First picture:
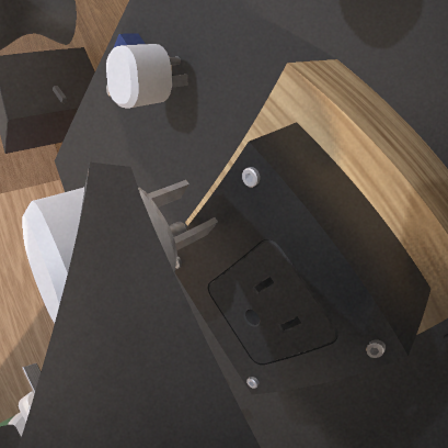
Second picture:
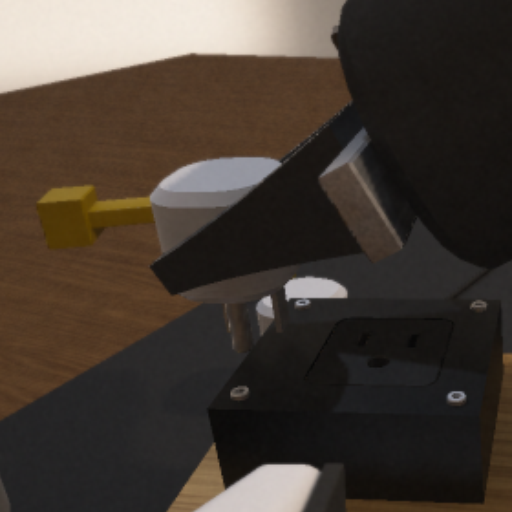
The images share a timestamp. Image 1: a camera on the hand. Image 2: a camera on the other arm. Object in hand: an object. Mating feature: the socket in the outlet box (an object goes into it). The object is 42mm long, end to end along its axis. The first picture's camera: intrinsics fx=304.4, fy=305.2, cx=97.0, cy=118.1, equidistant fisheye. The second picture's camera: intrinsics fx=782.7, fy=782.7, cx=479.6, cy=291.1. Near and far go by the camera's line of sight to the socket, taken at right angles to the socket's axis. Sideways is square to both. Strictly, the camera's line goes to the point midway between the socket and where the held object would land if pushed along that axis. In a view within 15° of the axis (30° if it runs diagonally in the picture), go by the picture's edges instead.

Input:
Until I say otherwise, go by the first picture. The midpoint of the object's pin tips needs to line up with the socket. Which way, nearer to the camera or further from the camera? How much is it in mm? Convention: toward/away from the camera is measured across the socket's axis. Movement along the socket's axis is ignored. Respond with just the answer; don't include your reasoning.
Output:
Nearer, 2.0 mm
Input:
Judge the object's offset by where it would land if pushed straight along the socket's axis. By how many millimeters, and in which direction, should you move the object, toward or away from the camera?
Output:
2.0 mm toward the camera
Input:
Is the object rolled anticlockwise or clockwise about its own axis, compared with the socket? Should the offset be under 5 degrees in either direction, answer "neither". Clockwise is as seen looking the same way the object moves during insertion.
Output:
neither
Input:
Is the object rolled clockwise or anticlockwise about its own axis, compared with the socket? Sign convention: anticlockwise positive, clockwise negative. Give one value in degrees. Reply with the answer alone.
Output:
2
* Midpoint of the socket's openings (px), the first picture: [264, 311]
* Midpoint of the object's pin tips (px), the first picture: [190, 217]
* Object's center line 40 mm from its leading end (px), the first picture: [47, 272]
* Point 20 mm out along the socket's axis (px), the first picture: [206, 357]
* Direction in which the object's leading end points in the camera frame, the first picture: [0.89, -0.17, 0.42]
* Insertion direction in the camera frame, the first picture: [0.89, -0.17, 0.42]
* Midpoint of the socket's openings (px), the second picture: [383, 349]
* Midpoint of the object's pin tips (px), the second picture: [252, 337]
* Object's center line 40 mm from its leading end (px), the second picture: [223, 181]
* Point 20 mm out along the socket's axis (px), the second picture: [375, 274]
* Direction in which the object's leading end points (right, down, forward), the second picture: [0.04, 0.91, 0.42]
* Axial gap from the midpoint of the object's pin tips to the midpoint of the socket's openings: 2.6 mm
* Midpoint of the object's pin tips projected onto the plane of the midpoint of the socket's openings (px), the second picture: [254, 347]
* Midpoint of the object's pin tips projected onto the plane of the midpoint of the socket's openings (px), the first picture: [197, 214]
